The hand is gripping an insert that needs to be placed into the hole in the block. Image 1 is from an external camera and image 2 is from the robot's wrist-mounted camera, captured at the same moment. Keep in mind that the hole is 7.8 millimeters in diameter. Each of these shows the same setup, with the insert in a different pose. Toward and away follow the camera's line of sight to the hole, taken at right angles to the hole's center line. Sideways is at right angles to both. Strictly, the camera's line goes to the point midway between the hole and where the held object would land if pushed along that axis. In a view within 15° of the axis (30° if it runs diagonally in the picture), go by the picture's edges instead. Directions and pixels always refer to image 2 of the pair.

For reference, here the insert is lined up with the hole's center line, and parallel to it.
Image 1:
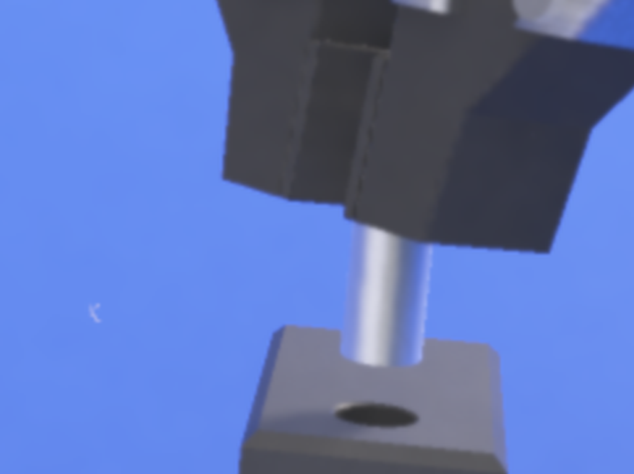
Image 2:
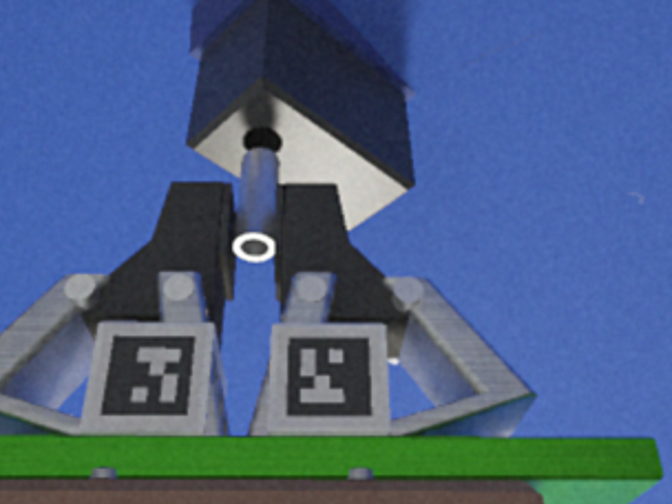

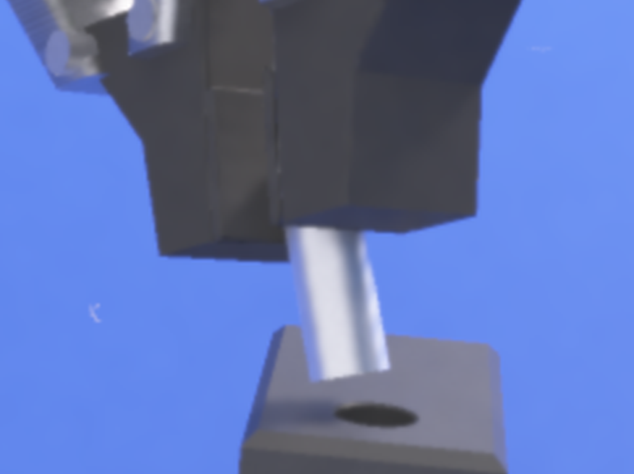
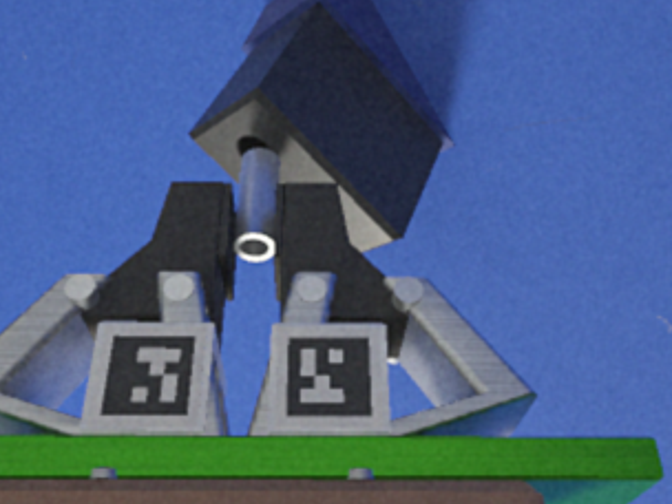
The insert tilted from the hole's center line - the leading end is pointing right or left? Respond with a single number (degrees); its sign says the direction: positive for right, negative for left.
-19.2
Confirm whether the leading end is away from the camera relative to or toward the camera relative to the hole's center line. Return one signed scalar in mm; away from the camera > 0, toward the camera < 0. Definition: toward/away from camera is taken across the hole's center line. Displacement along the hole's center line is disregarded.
-2.1
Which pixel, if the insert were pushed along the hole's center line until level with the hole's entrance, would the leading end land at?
(267, 152)
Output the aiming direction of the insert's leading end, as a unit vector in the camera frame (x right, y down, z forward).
[-0.01, -0.73, 0.68]

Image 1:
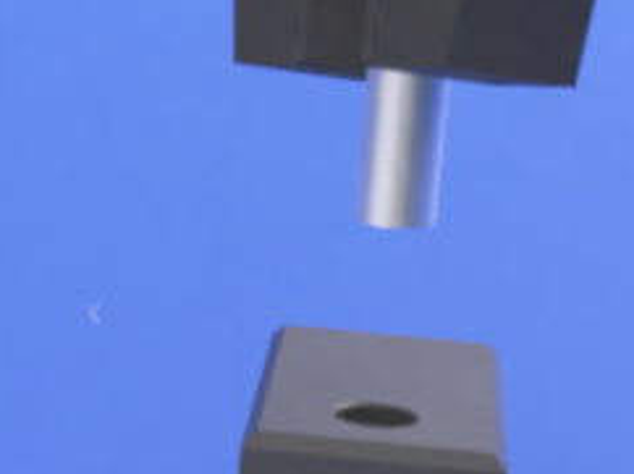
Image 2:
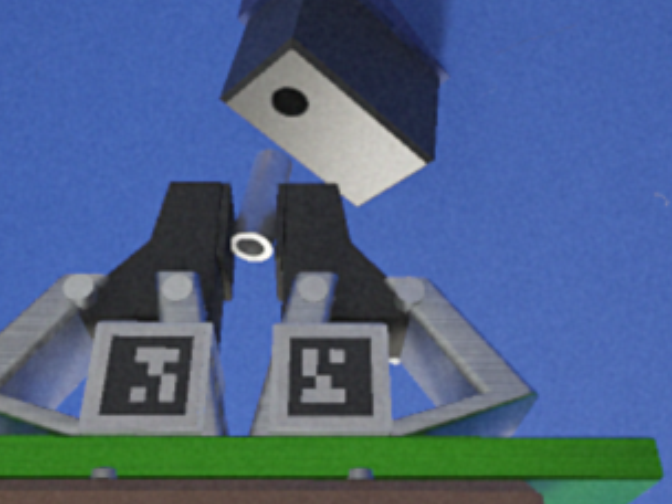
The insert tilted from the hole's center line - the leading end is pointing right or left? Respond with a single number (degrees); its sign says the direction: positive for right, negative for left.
0.1
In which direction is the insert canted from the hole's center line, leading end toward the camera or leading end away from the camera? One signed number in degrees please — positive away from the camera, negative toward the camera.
-0.2
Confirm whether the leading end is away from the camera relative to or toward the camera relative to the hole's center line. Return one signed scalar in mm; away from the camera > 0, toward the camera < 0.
0.1
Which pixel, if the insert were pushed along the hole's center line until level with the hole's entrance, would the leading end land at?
(289, 102)
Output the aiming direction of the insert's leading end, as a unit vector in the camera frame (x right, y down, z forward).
[0.13, -0.72, 0.68]

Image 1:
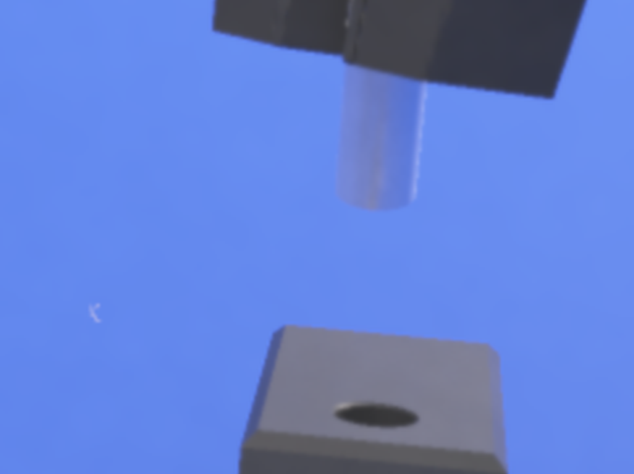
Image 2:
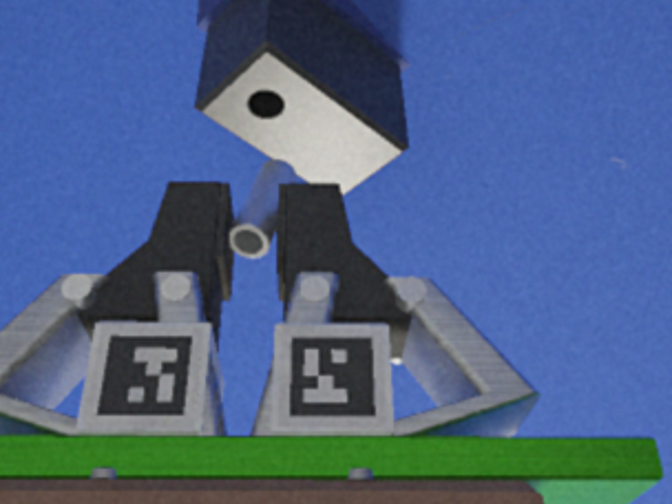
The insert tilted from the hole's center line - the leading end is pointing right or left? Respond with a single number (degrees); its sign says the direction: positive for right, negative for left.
12.7
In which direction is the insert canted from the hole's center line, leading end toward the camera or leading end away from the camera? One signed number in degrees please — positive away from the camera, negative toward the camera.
10.2
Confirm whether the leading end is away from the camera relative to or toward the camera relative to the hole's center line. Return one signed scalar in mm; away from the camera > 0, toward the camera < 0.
0.2
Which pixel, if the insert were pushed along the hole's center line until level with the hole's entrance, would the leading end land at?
(282, 106)
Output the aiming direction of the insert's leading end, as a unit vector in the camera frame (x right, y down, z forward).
[0.19, -0.57, 0.80]
